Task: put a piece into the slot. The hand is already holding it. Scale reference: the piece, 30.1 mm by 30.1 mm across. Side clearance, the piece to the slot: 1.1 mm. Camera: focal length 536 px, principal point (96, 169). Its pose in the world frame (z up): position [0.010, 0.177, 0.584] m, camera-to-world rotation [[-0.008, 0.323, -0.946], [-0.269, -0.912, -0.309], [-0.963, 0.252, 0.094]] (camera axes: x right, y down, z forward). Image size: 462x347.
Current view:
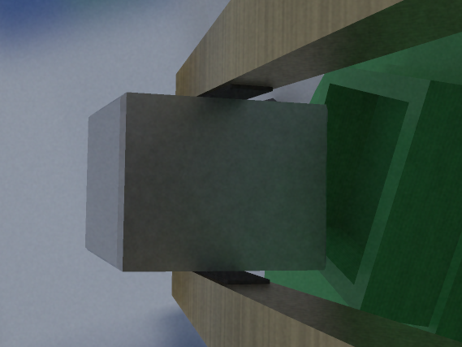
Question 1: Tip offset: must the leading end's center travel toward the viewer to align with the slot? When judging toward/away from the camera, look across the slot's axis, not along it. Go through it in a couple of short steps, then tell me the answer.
Leading end at (284, 186), slot at (340, 173)
Gap along the axis ≈ 7.9 mm
Pushed straight in, it lands at (321, 192)
Its miss has a component of 15.5 px away from the viewer
Scale that way ≈ 2.19 px/mm
Offset = 15.5 / 2.19 = 7.1 mm
Answer: yes
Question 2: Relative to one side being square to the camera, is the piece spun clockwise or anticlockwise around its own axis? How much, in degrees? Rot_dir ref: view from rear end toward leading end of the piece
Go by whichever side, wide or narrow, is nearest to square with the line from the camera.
anticlockwise, 1°
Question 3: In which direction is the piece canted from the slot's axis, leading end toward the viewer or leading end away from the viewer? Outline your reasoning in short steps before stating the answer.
If it were straight, the piece would be seen about 70° from end-on
It's seen about 59° from end-on
Its rear end leans 70 - 59 = 11° toward the viewer, so its leading end points away from the viewer
Answer: away
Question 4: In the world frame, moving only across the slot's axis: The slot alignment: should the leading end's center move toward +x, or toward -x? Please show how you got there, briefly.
Move toward the bottom of the picture ≈ -4.5 mm, along [0.28, -0.87, 0.40]
Move away from the viewer ≈ -7.1 mm, along [-0.96, -0.27, 0.09]
x: -4.5 × 0.28 + -7.1 × -0.96 = 5.6 mm
Answer: +x
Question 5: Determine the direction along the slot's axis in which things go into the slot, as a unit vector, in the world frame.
[0.03, -0.41, -0.91]
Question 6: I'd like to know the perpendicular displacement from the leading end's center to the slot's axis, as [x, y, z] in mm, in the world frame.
[5.5, 5.8, -2.4]
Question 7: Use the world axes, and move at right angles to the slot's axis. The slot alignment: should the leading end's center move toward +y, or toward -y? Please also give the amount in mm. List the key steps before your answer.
Move toward the bottom of the picture ≈ -4.5 mm, along [0.28, -0.87, 0.40]
Move away from the viewer ≈ -7.1 mm, along [-0.96, -0.27, 0.09]
y: -4.5 × -0.87 + -7.1 × -0.27 = 5.8 mm
Answer: +y, 5.8 mm
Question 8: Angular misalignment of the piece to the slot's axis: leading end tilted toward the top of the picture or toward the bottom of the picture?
up
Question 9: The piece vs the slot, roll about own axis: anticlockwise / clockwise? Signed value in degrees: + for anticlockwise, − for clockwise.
17
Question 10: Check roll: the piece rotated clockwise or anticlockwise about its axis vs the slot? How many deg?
anticlockwise, 17°
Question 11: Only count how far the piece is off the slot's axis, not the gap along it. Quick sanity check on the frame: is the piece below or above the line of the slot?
Below
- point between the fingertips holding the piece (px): (188, 184)
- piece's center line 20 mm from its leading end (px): (194, 184)
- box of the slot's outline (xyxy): [293, 83, 409, 285]
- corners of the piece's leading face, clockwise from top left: (252, 126), (327, 110), (325, 264), (250, 247)
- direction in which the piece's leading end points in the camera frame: [0.98, 0.03, 0.21]
